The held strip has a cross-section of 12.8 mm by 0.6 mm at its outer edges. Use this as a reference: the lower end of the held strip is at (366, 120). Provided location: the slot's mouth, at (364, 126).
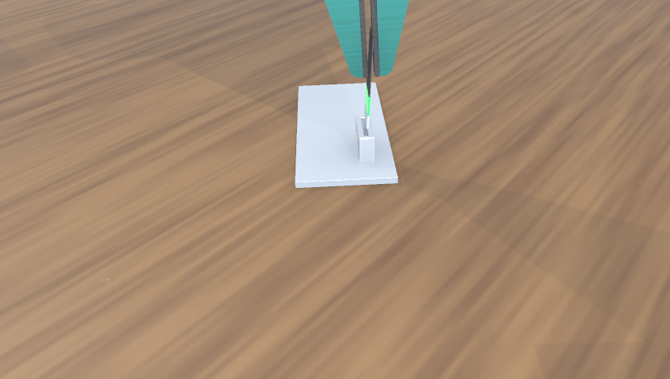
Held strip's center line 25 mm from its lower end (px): (371, 41)
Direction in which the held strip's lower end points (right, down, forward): [-0.03, 0.88, 0.48]
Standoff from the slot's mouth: 4.0 mm
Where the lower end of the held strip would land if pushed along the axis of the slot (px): (366, 132)
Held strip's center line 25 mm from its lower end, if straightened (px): (365, 43)

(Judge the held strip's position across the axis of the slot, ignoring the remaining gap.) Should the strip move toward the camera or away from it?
away

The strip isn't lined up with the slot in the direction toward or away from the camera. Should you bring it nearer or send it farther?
Farther

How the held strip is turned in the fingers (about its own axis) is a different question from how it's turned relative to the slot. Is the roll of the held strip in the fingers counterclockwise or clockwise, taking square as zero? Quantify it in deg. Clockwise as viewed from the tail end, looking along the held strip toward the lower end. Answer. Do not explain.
0°

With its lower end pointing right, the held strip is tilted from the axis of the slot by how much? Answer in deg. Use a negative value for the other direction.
-4

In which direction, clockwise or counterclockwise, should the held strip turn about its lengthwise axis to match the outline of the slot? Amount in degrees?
Counterclockwise, 1°
